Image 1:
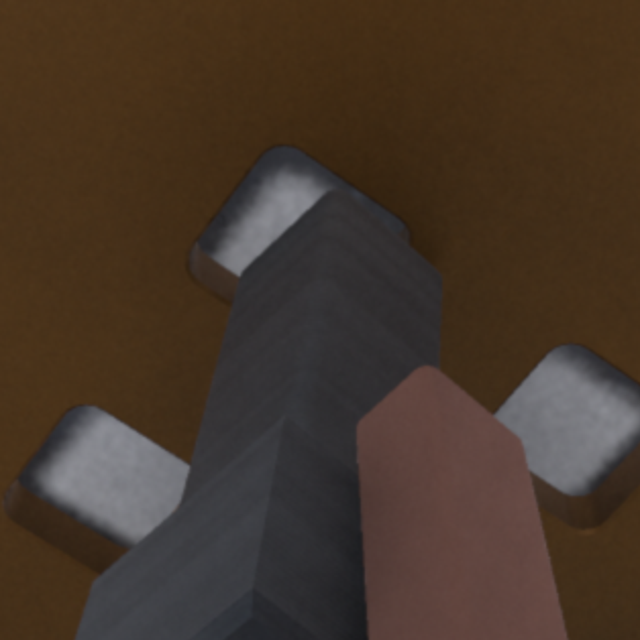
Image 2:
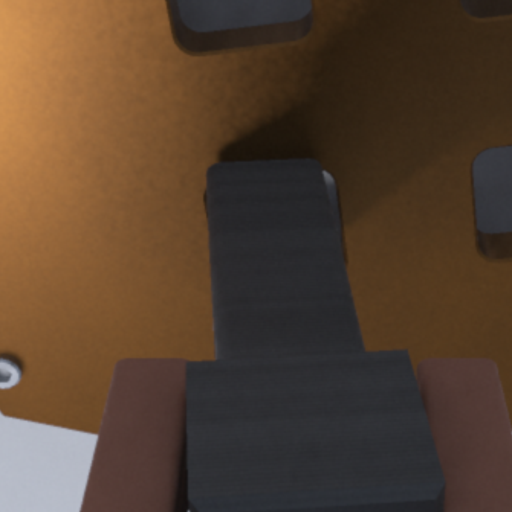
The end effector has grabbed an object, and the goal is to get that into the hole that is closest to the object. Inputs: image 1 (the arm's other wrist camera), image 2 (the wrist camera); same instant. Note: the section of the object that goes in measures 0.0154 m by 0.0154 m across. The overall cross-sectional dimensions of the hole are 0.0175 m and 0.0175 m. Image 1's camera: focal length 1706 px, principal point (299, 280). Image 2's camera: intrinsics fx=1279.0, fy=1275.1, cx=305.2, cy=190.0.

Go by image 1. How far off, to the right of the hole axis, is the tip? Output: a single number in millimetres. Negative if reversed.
4.4

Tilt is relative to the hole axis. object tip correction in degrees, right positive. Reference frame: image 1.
-3

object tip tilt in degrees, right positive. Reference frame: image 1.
3

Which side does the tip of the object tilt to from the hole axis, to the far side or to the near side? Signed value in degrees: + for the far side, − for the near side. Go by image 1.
-4

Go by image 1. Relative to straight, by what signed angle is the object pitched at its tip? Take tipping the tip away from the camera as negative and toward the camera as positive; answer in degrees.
+4°

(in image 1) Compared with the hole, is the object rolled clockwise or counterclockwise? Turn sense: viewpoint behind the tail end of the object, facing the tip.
Clockwise

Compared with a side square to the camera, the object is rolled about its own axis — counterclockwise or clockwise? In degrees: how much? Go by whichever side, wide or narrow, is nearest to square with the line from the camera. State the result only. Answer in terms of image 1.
36° clockwise

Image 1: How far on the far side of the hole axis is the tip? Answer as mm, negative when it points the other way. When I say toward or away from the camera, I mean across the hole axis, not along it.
1.7

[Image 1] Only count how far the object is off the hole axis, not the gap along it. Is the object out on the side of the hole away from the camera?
Yes
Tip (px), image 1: (340, 280)
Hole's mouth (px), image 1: (298, 252)
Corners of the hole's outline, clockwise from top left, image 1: (277, 137), (420, 236), (317, 361), (177, 268)
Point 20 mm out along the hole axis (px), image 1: (288, 339)
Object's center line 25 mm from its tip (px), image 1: (319, 416)
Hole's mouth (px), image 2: (276, 231)
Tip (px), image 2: (265, 211)
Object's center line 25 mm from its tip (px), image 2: (279, 314)
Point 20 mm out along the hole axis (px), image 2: (274, 313)
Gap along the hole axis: 2.5 mm
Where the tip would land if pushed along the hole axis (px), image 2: (265, 202)
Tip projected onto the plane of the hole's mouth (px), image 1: (340, 271)

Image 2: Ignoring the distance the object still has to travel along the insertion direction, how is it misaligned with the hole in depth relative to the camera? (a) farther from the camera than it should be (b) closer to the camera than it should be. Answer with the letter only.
b
